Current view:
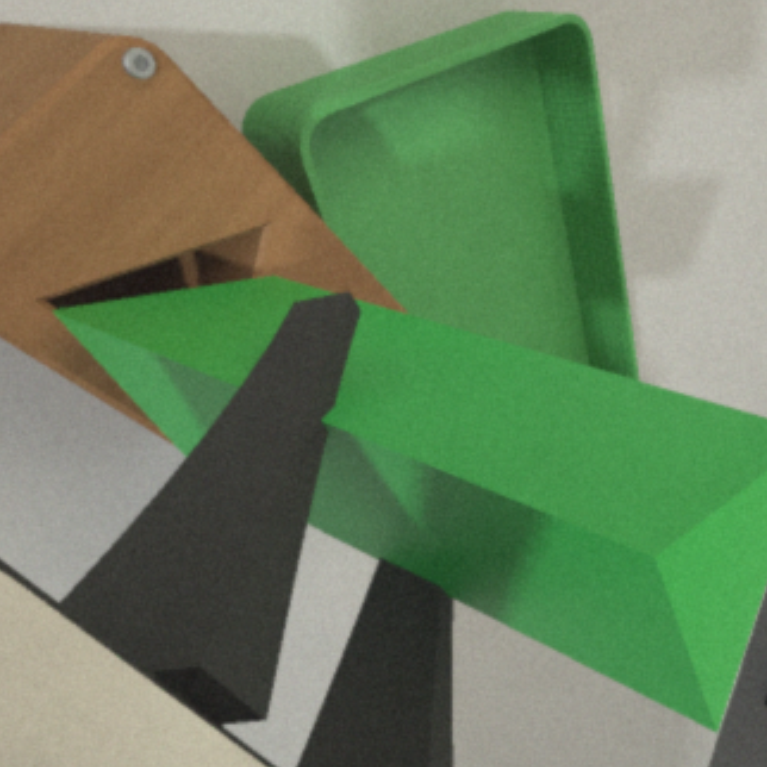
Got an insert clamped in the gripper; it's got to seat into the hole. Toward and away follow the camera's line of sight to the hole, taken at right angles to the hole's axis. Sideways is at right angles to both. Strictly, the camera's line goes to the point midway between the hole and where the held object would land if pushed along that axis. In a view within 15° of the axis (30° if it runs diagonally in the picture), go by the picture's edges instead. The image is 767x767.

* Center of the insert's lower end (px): (181, 352)
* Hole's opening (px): (186, 319)
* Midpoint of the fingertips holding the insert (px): (388, 396)
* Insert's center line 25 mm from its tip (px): (262, 384)
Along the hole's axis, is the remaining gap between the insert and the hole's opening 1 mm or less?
No
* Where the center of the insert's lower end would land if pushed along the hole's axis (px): (164, 343)
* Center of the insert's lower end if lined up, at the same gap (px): (202, 327)
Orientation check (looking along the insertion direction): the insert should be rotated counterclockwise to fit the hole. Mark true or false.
True
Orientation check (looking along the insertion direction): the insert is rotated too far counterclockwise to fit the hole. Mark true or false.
False
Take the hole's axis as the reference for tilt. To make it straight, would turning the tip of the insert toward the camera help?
No
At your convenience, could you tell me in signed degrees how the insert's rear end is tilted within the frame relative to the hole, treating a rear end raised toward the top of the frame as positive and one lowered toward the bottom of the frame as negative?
+3°
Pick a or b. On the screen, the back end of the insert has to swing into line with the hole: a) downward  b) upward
a
